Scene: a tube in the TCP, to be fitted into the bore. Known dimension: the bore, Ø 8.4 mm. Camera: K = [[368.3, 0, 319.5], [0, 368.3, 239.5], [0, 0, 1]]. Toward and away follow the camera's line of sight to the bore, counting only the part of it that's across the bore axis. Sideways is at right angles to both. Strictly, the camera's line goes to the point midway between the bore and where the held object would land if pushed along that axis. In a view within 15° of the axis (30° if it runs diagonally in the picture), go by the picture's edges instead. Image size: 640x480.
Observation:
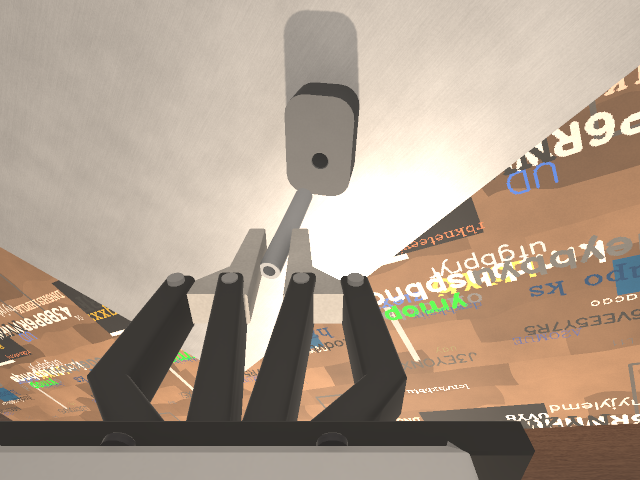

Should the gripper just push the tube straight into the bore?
Yes. It's lined up and straight, so guide it straight in.
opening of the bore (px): (319, 160)
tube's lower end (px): (303, 195)
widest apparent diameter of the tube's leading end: 18 px
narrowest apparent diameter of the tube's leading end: 14 px
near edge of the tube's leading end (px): (307, 189)
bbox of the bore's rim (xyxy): [311, 153, 327, 168]
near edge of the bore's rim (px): (322, 154)
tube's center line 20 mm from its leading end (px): (292, 221)
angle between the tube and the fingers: 14°
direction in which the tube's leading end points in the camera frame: [0.20, -0.60, 0.77]
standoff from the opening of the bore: 35.7 mm
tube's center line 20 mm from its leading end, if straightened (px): (292, 221)
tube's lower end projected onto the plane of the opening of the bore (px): (320, 160)
